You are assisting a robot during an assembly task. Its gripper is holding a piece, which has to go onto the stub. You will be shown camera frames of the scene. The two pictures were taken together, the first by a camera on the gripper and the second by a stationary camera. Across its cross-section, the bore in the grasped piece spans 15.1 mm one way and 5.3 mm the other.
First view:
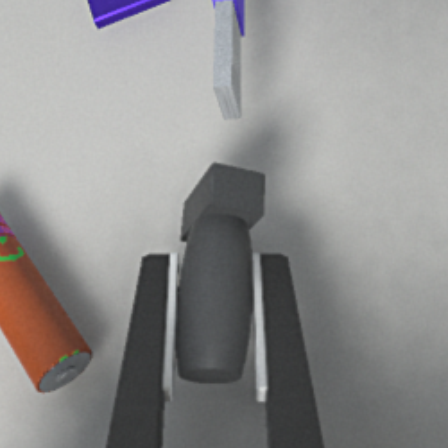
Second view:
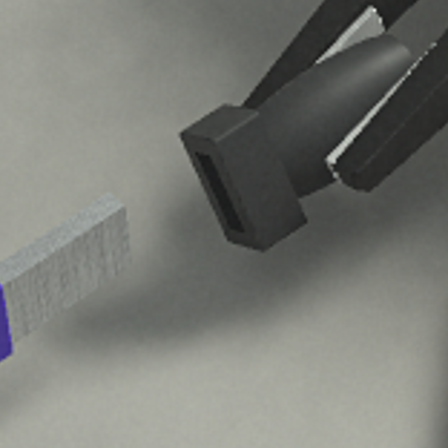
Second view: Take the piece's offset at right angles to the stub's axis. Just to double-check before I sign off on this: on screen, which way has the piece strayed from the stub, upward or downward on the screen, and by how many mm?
Downward, 4.1 mm
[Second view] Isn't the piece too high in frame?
No
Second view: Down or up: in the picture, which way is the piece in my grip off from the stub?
down
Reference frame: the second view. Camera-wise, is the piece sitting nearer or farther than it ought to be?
farther
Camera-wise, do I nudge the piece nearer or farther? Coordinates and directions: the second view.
nearer
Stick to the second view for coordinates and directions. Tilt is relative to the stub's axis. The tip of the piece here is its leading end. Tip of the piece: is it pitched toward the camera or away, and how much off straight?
Away, 3°
